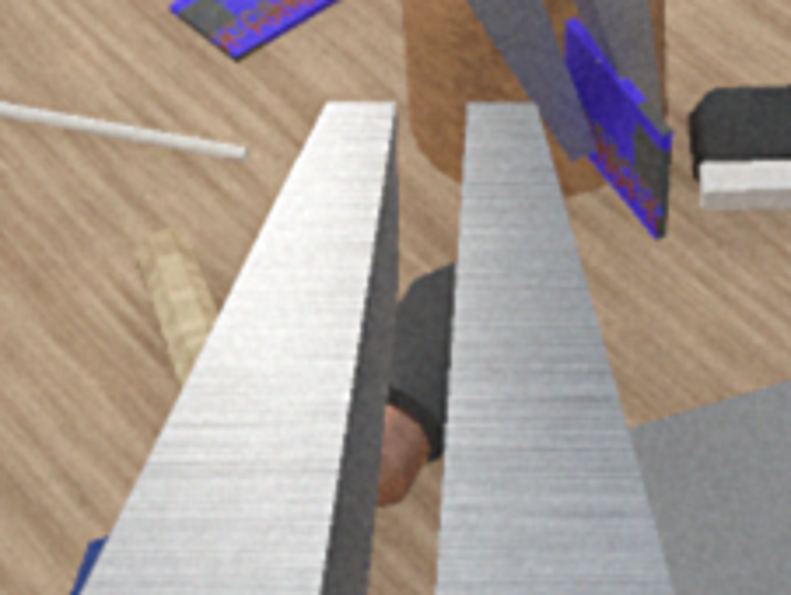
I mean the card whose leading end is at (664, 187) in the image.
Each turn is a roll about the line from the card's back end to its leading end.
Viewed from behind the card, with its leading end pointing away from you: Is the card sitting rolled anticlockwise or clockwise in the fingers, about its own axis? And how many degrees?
anticlockwise, 18.3°

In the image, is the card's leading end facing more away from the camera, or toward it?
toward
